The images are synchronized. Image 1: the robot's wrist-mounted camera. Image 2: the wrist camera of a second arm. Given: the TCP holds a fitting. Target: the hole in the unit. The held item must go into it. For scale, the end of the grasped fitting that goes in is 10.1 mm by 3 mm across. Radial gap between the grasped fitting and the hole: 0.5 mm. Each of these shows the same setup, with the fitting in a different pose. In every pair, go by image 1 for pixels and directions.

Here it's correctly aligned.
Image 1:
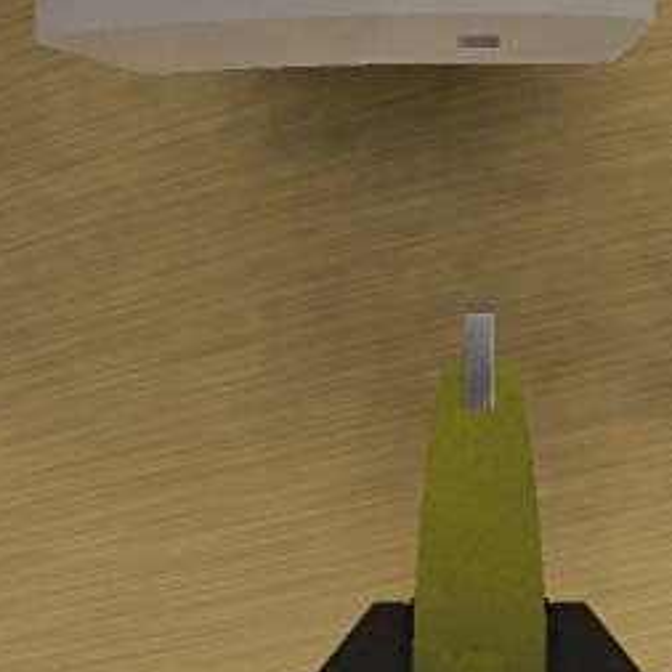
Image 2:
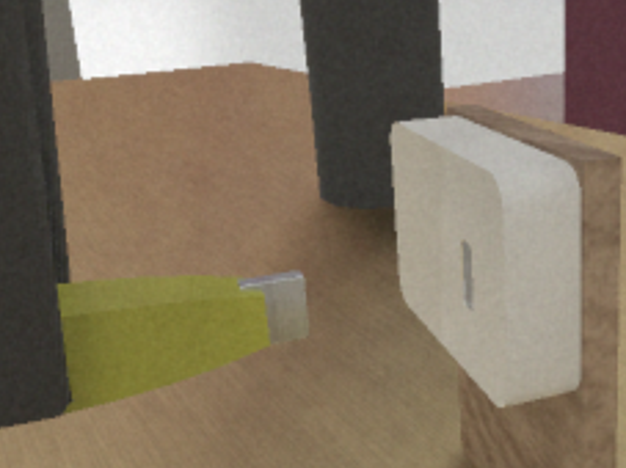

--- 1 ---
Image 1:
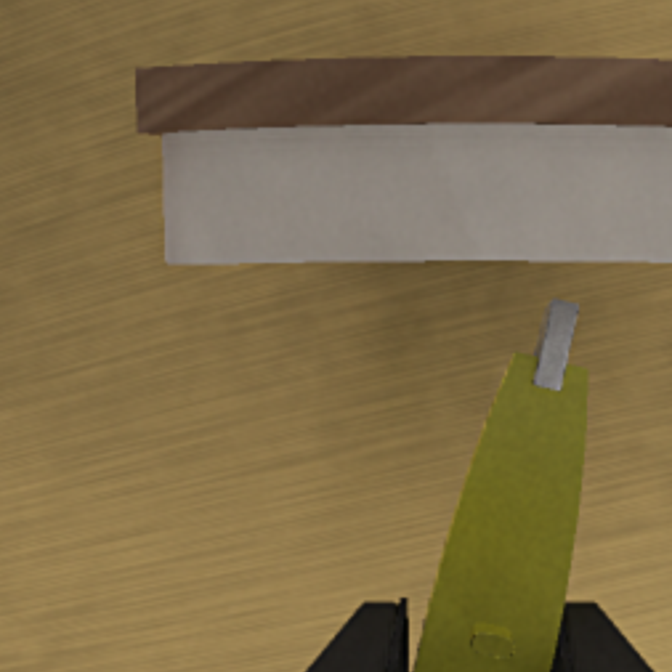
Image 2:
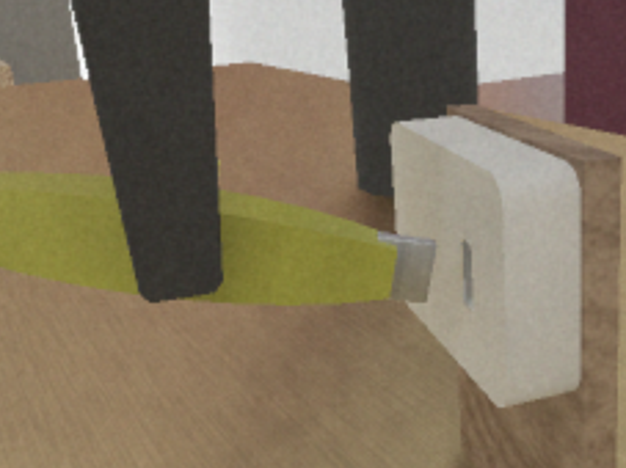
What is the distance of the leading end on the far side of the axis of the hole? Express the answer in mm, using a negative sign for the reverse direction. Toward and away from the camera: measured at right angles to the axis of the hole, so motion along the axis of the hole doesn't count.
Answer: -1.7

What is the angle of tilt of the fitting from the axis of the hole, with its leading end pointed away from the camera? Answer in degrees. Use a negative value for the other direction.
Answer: 14

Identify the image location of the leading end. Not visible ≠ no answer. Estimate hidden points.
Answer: (561, 306)

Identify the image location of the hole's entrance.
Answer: (561, 248)
